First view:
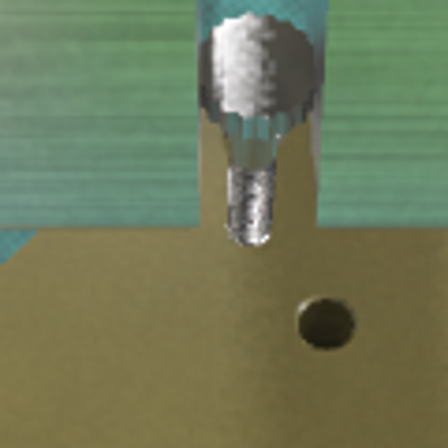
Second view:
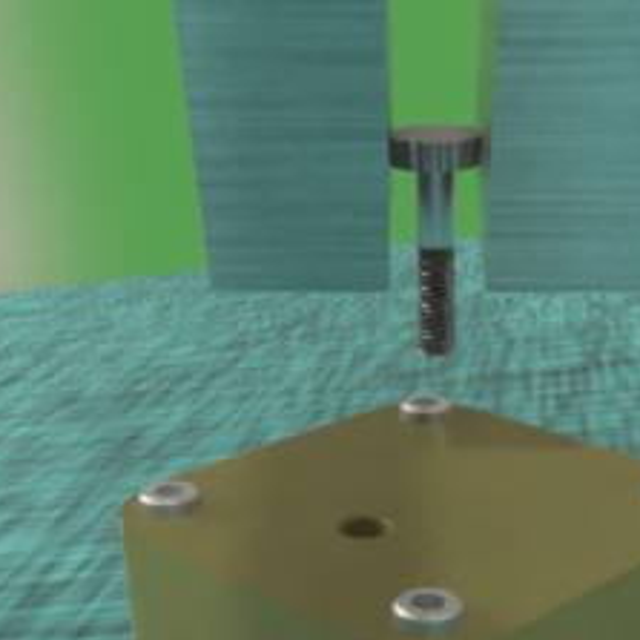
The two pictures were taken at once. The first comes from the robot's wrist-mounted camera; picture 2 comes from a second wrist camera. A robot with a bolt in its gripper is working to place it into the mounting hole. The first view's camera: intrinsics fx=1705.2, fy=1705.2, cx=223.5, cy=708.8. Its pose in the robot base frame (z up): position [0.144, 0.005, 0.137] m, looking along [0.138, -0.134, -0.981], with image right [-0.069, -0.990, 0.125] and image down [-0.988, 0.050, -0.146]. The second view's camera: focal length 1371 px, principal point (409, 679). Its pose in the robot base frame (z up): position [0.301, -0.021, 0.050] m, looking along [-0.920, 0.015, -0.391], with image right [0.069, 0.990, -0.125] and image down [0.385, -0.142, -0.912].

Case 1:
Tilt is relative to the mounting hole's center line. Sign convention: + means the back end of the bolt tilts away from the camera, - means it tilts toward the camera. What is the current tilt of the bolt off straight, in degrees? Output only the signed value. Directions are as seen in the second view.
-2
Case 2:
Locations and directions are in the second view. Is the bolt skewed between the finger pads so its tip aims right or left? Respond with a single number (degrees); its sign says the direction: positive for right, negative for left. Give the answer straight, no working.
1
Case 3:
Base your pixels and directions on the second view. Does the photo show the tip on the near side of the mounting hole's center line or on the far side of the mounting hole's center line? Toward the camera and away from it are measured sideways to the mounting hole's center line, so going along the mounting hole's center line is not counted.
Far side
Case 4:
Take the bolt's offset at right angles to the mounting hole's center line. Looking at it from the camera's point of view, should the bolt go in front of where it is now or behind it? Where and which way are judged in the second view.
front
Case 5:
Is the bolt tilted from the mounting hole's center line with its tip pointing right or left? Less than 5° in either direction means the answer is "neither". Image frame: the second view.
neither
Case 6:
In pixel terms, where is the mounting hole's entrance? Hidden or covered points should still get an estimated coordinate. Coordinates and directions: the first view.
(326, 322)
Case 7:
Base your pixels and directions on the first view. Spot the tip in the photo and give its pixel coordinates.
(248, 228)
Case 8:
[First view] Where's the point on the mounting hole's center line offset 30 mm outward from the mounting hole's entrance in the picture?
(356, 70)
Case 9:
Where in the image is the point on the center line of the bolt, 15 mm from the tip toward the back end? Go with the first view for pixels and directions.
(257, 80)
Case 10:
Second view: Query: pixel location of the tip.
(436, 352)
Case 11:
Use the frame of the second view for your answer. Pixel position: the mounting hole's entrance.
(363, 526)
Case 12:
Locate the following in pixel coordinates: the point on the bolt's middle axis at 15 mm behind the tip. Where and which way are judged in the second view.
(435, 152)
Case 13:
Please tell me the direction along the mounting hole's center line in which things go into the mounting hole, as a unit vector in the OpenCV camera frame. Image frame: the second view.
[0.00, 0.87, 0.50]
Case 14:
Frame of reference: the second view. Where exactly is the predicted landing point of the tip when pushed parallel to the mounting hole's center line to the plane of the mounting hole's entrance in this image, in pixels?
(434, 522)
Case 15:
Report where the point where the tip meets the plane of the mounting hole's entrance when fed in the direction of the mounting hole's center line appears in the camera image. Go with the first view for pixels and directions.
(246, 333)
